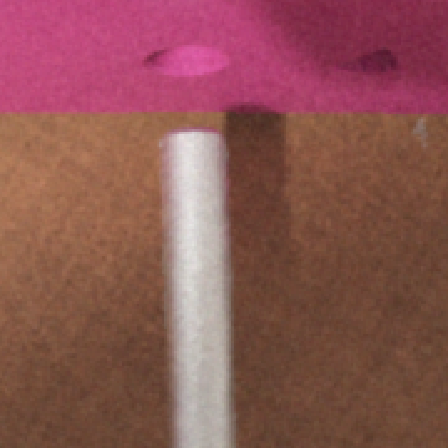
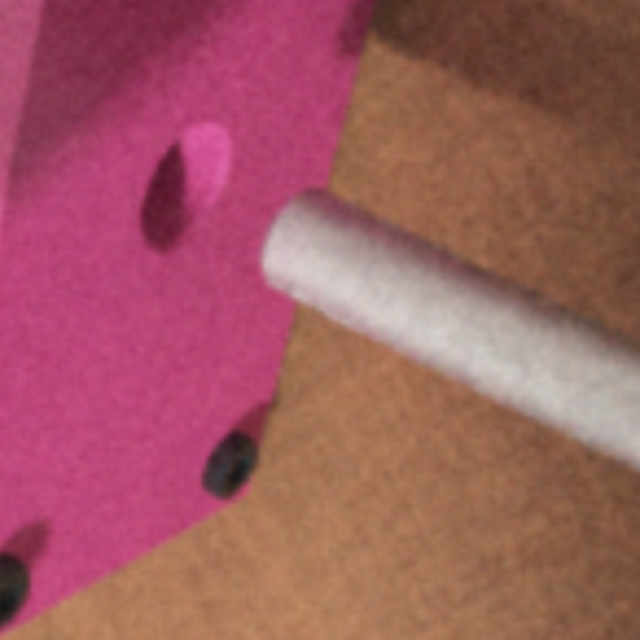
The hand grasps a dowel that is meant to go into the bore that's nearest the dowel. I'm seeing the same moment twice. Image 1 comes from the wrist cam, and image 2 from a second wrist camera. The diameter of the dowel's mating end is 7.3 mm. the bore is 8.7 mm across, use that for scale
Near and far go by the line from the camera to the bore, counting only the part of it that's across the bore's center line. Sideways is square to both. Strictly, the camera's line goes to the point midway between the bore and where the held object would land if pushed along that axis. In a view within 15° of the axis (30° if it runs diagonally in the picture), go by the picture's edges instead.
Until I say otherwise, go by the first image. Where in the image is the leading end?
(192, 133)

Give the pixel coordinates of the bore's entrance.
(186, 61)

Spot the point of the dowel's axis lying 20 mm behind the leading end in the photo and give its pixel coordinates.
(199, 317)

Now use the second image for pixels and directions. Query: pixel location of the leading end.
(286, 231)

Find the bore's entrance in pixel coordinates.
(186, 188)

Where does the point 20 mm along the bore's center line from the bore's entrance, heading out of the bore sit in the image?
(430, 314)

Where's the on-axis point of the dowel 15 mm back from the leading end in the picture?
(477, 326)

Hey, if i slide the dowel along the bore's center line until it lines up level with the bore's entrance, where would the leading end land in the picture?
(191, 181)

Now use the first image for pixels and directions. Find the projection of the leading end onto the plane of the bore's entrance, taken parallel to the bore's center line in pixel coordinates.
(189, 63)

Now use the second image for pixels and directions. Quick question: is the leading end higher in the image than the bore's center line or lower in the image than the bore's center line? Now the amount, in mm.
higher, 1 mm

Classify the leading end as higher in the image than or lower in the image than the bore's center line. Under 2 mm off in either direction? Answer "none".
none

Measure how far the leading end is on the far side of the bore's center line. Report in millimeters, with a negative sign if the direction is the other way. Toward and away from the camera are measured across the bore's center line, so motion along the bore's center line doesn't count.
0

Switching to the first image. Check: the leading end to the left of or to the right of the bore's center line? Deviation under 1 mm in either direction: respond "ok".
ok

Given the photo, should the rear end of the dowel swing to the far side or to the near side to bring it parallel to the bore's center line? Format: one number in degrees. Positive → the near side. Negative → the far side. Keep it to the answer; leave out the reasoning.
0
